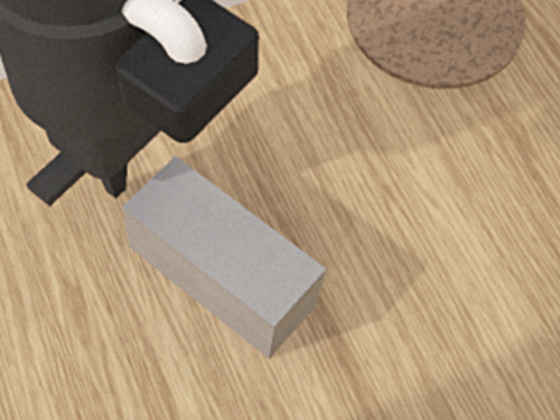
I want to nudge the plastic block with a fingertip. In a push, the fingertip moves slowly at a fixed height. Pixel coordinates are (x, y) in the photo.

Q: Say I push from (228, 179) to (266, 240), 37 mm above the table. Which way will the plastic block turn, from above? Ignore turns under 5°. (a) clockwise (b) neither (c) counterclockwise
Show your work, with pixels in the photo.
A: In the photo, it goes mostly down.
The center of mass is at (222, 257). Projected to the push's height, it's at (222, 242).
The push's line passes right of the center of mass.
Pushing down, right of the center of mass, turns it clockwise.
Answer: a
